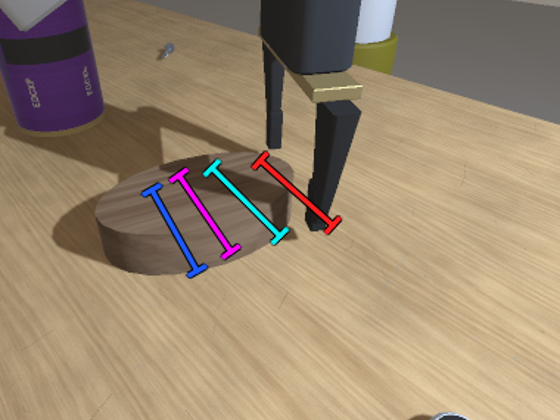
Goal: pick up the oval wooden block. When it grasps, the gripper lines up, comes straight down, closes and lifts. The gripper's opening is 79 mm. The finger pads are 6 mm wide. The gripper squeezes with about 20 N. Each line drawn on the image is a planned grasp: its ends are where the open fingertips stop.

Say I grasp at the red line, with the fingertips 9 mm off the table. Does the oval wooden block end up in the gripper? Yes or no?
No
